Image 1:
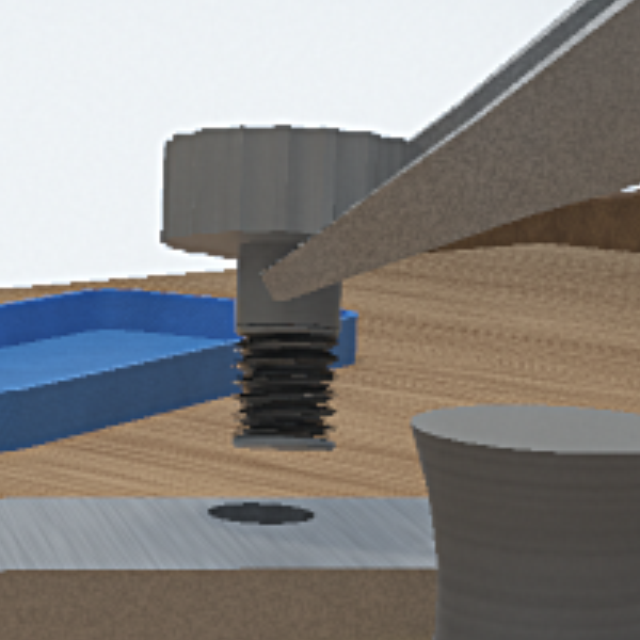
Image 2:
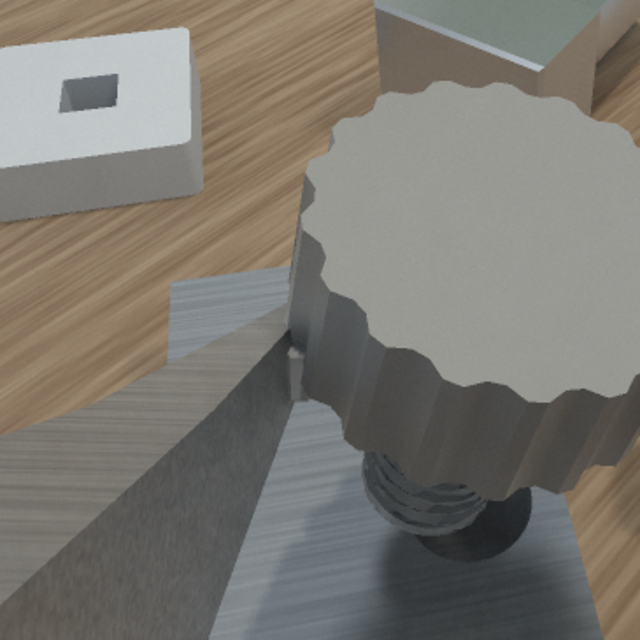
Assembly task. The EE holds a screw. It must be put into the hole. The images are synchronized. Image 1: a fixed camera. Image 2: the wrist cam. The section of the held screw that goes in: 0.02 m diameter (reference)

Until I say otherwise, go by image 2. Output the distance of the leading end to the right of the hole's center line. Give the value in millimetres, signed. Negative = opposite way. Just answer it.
-6
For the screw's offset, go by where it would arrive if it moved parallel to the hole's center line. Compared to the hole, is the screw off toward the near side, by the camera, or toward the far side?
Toward the near side, 3 mm.
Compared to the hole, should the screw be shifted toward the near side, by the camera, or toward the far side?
Toward the far side, 3 mm.
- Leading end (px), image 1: (283, 448)
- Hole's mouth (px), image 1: (261, 513)
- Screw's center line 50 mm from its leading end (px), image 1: (293, 176)
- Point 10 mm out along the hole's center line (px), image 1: (263, 460)
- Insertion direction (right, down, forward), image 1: [-0.03, 0.98, 0.21]
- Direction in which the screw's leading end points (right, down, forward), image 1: [-0.04, 1.00, -0.01]
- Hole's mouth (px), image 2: (468, 500)
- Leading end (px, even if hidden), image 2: (426, 475)
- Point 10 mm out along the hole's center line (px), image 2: (468, 466)
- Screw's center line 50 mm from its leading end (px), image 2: (506, 250)
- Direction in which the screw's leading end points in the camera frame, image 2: [-0.25, 0.72, 0.65]
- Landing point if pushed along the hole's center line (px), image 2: (428, 521)
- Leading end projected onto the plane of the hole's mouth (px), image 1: (280, 520)
